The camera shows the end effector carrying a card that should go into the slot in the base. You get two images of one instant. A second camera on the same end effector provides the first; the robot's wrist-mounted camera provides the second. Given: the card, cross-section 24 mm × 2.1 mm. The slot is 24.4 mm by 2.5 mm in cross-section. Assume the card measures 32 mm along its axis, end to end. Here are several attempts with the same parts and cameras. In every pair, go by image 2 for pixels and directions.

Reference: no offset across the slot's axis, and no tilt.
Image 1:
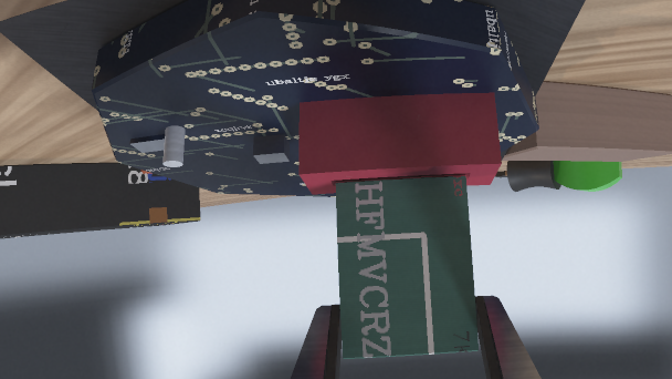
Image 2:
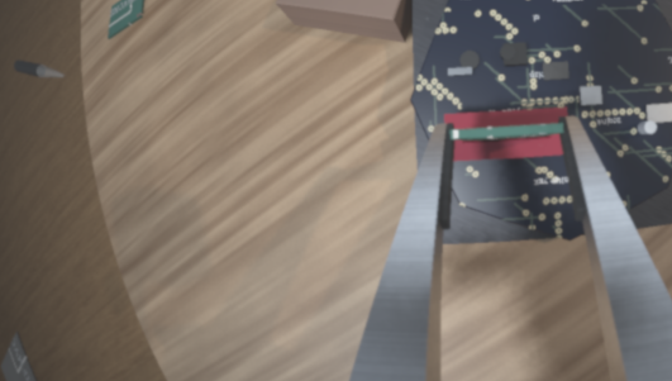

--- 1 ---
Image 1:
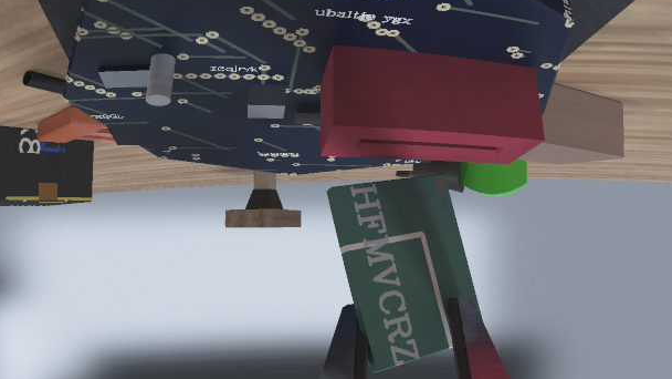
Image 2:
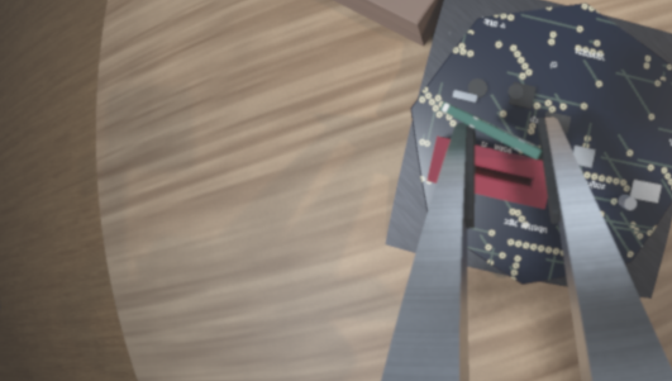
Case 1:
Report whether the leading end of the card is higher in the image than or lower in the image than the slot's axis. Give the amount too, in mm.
10 mm higher

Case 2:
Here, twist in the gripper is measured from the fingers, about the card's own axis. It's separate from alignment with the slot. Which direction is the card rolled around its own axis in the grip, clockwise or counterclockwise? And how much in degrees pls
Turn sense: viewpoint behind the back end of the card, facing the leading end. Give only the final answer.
30° clockwise

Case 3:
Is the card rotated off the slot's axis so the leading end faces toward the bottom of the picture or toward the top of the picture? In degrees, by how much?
3° down

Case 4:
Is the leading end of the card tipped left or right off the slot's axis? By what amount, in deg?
11° right

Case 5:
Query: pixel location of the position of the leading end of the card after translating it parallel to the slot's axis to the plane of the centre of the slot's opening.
(515, 139)

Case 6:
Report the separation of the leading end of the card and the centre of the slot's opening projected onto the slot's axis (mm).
3

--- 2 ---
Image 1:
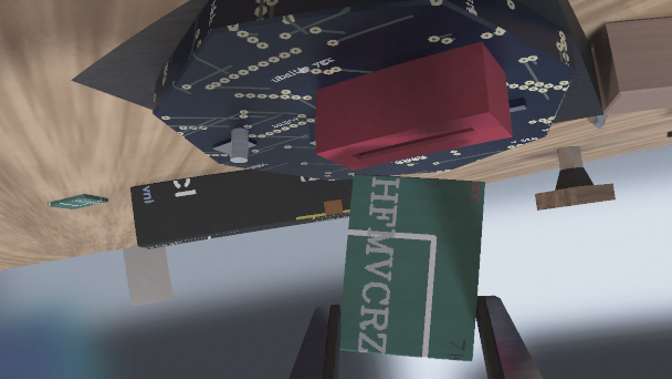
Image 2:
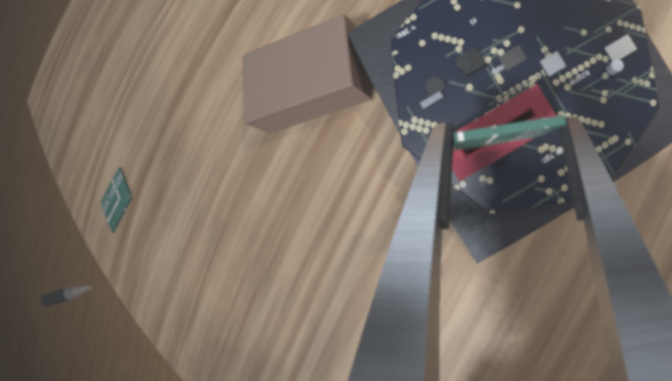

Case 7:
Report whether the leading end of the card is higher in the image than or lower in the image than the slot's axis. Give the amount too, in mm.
2 mm lower

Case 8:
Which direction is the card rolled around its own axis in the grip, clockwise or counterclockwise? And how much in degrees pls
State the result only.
7° counterclockwise

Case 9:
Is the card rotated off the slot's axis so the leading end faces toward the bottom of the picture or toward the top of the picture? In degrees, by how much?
4° down

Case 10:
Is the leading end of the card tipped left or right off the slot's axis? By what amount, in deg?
8° left

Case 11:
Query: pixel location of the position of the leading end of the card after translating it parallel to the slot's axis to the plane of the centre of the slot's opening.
(496, 140)

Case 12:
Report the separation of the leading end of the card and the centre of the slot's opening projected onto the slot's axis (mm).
8

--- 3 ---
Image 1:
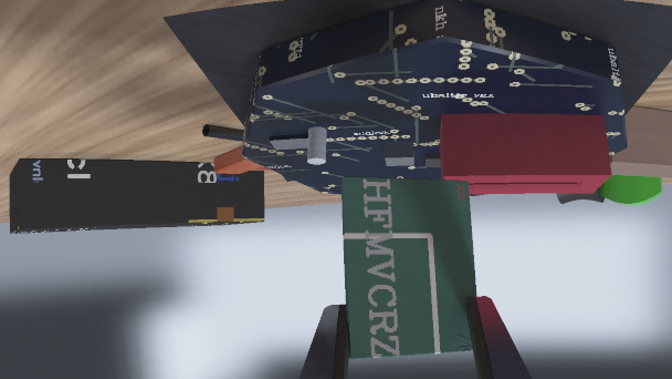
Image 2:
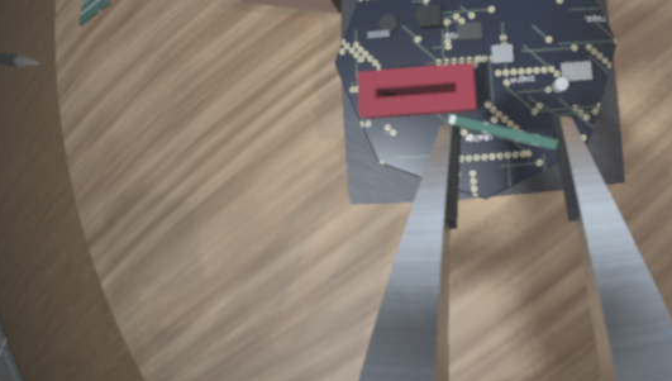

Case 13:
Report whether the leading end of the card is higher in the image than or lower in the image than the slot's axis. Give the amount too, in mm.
13 mm lower

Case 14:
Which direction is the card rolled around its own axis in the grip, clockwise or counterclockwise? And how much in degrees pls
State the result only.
17° clockwise

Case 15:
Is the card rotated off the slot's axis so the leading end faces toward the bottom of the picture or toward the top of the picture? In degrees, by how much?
1° down

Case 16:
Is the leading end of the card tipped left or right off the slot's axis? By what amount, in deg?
2° right

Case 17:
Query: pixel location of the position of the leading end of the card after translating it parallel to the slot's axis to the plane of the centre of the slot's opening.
(503, 134)

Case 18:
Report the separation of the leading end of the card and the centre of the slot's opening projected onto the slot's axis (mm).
3

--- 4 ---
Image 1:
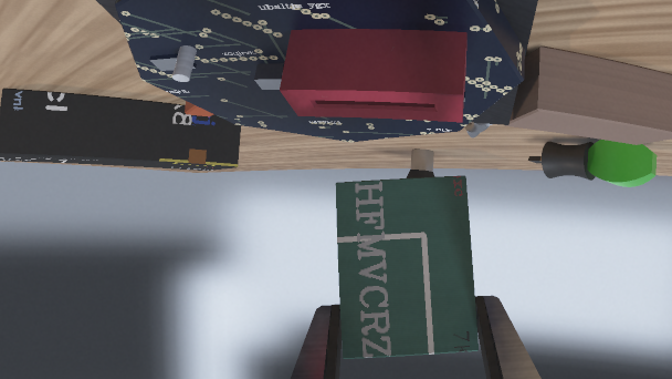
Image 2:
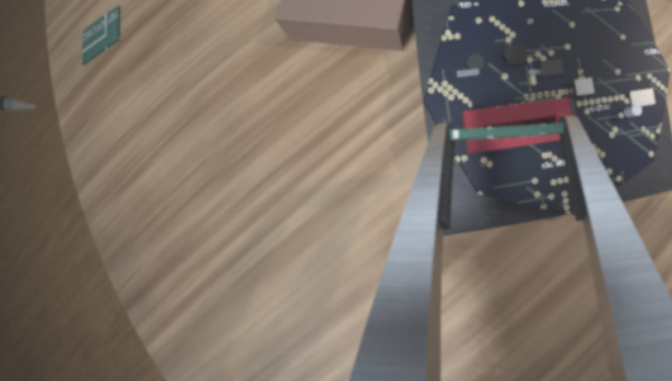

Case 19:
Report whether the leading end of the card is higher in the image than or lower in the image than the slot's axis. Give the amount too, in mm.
4 mm lower

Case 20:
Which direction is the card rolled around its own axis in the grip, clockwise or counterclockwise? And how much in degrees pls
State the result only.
0°

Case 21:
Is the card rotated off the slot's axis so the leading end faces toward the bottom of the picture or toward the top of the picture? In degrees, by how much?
1° up

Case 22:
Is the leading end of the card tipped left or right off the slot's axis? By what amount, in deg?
8° right

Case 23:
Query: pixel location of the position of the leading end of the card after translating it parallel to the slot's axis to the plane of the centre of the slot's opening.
(500, 136)

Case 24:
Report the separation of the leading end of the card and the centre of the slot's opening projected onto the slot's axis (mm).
16

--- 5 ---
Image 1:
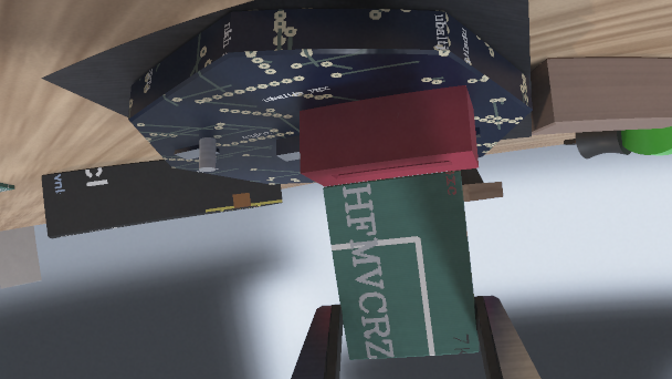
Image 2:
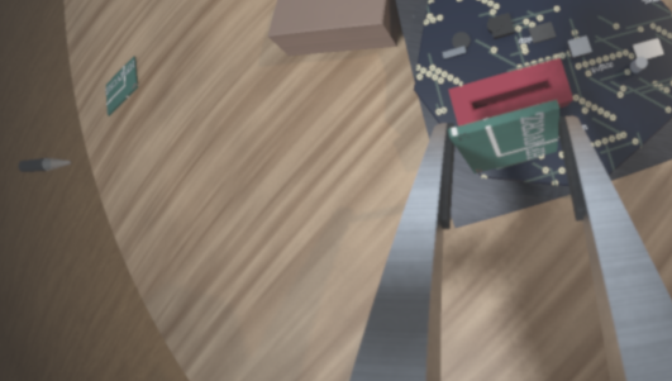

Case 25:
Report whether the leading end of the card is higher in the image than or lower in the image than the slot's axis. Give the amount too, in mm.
20 mm lower

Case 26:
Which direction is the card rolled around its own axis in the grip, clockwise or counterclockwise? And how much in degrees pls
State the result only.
11° counterclockwise

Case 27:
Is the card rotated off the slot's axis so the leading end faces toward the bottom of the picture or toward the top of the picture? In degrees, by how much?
15° down

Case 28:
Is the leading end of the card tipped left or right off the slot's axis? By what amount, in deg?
4° right

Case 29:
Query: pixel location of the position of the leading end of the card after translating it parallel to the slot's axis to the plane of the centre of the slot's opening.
(514, 159)

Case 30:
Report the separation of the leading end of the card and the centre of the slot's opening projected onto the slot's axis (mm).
7
